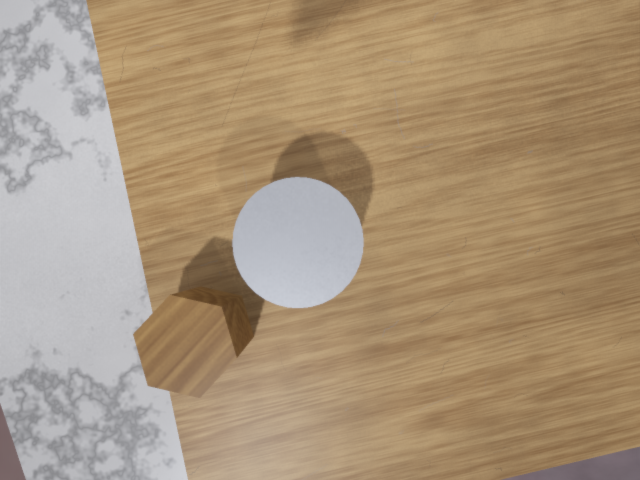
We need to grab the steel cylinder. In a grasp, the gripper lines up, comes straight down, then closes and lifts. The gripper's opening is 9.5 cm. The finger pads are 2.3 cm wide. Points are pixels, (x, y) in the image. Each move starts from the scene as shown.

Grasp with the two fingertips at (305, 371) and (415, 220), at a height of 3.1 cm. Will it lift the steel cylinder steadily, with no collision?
No.

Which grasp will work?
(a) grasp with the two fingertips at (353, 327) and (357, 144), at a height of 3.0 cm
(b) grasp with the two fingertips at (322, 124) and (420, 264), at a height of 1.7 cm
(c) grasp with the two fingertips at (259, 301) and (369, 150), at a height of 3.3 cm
(c)

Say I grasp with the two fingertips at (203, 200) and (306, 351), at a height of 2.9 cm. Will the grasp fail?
Yes
